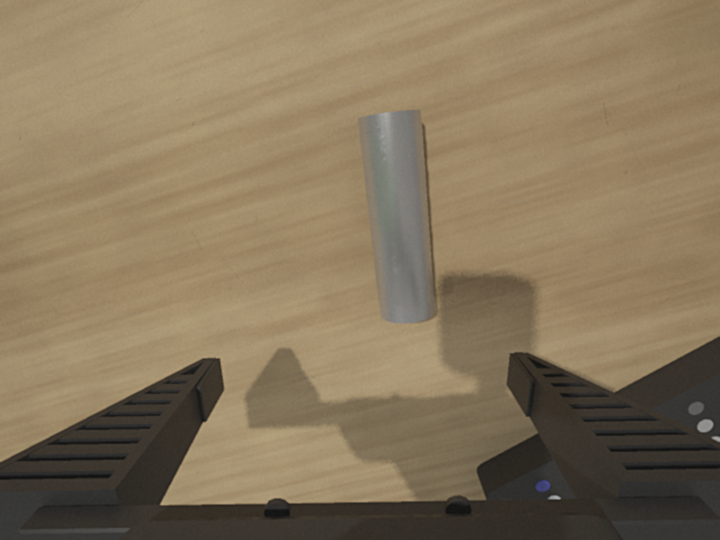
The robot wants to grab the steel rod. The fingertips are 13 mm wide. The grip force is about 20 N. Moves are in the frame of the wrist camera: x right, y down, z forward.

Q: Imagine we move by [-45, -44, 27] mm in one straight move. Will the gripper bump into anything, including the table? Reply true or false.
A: true

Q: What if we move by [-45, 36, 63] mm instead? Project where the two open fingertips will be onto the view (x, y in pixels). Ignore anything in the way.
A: [177, 412] and [371, 408]

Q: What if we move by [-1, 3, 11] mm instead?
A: [230, 372] and [493, 368]

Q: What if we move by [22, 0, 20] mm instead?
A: [295, 360] and [543, 356]

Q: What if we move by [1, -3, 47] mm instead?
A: [259, 340] and [472, 336]

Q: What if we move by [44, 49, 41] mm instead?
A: [351, 457] and [570, 454]

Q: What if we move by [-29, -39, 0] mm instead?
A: [140, 262] and [424, 256]

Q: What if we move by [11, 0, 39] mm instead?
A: [277, 350] and [499, 346]

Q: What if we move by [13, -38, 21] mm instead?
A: [272, 266] and [519, 261]
